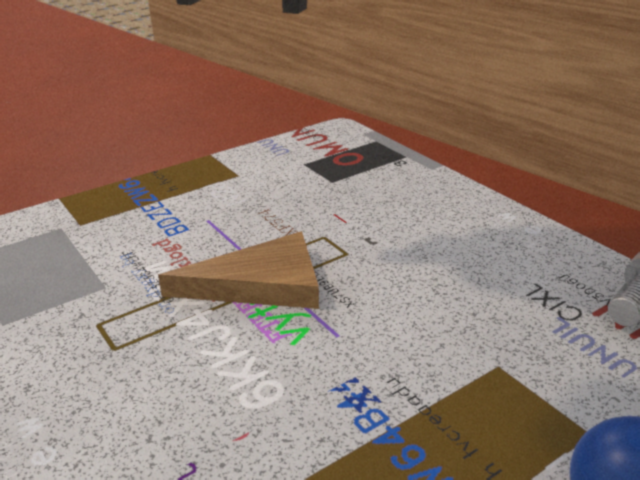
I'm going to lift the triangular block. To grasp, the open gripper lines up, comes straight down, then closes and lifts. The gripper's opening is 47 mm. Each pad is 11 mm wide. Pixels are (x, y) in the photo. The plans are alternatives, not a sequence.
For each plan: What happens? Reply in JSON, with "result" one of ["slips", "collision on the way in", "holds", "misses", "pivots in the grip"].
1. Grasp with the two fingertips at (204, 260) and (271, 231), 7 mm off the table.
{"result": "misses"}
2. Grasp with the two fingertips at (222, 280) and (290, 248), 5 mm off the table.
{"result": "collision on the way in"}
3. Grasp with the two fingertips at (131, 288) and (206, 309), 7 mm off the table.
{"result": "misses"}
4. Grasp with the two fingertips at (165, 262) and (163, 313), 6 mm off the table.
{"result": "holds"}
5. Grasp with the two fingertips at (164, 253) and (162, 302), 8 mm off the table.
{"result": "holds"}
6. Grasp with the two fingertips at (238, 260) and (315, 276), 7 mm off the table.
{"result": "collision on the way in"}
